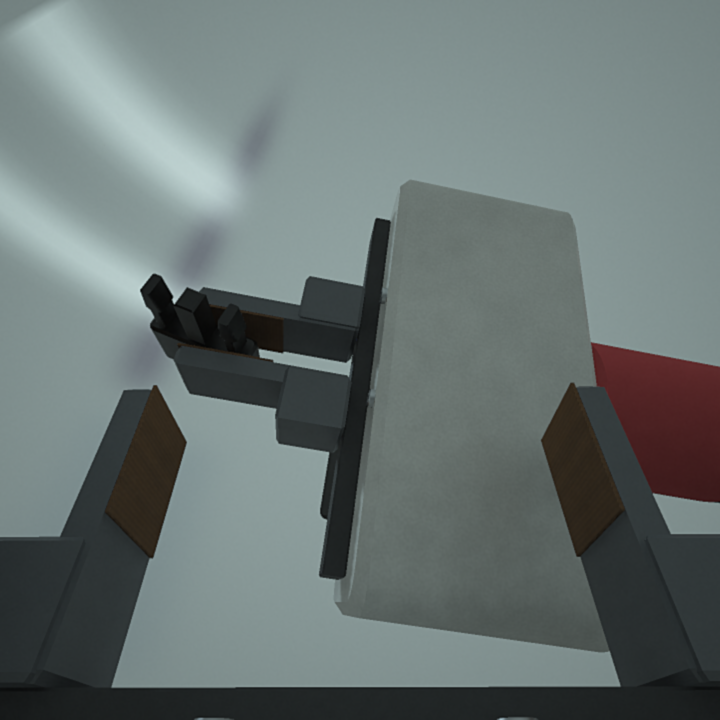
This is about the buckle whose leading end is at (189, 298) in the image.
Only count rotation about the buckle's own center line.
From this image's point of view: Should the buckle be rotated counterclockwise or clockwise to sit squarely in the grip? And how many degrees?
Counterclockwise, 14°
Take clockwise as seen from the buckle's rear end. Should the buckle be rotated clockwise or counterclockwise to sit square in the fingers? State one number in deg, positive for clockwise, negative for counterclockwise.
14
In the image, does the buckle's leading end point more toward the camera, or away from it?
Toward
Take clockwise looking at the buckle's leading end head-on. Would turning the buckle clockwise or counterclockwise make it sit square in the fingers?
Counterclockwise
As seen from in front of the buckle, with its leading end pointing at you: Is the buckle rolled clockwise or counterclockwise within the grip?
Clockwise
